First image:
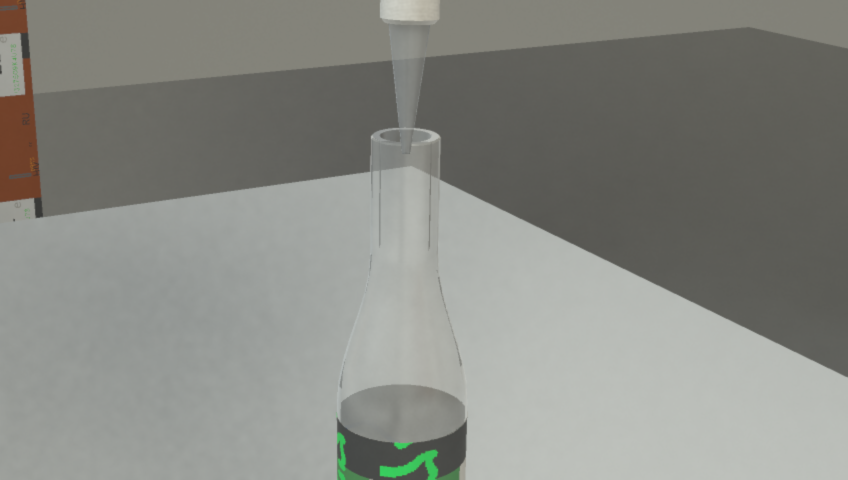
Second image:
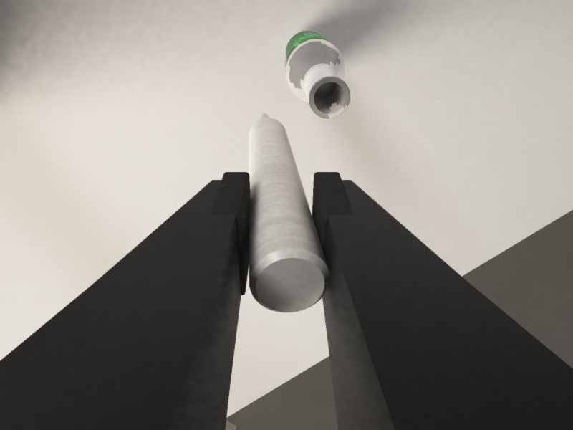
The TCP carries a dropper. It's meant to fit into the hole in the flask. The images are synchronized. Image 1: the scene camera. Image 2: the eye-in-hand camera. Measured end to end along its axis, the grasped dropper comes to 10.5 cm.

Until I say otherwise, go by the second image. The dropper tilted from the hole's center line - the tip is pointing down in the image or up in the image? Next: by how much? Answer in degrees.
0°
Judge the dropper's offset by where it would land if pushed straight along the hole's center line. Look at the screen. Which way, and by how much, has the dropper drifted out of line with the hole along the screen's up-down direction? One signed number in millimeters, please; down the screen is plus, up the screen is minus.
+5.9 mm
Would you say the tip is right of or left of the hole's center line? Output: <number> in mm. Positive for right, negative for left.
-25.7
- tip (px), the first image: [406, 153]
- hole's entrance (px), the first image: [405, 135]
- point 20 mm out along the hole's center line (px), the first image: [406, 51]
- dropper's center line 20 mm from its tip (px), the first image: [408, 60]
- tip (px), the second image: [264, 114]
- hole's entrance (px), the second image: [329, 98]
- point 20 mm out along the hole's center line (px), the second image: [336, 110]
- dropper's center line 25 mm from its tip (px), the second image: [267, 133]
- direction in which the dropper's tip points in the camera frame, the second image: [-0.08, -0.47, 0.88]
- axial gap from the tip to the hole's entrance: 2.8 mm
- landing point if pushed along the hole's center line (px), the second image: [264, 113]
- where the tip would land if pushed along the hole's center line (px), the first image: [405, 165]
